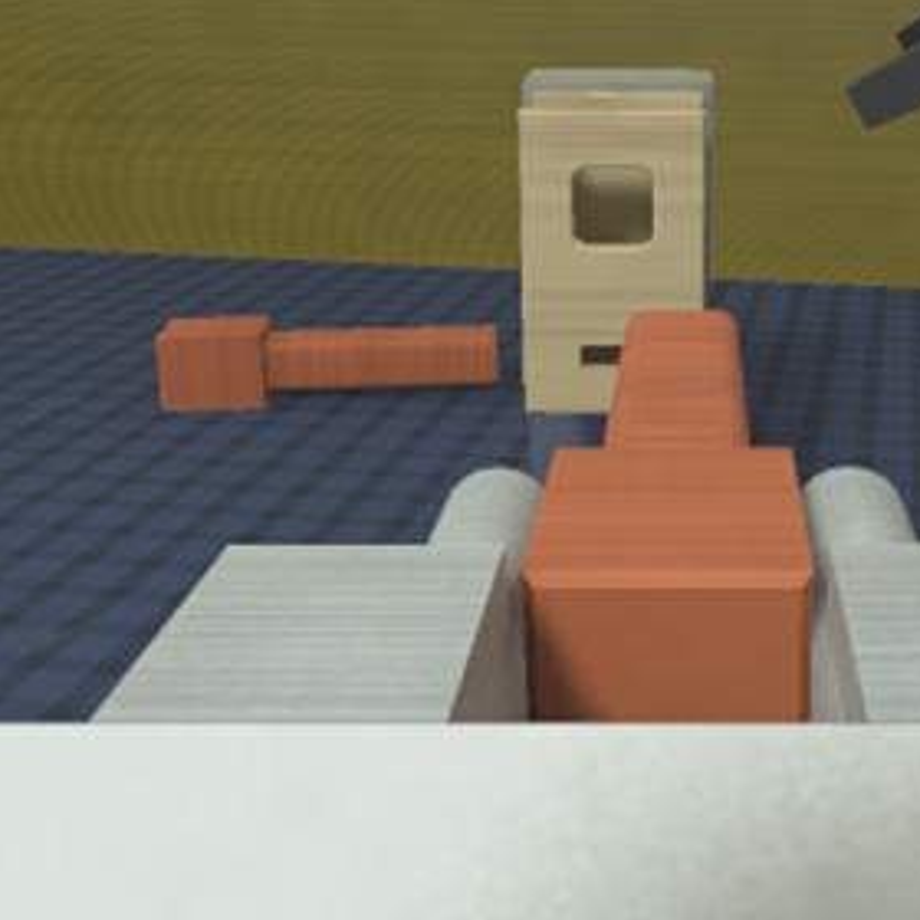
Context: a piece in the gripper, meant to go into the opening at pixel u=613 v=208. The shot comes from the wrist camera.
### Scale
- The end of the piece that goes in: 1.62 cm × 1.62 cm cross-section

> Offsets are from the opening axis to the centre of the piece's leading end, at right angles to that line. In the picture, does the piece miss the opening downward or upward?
It misses downward in the picture.
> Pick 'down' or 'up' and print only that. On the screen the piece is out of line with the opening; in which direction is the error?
down
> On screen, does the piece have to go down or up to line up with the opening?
Up
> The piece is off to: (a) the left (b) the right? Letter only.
b
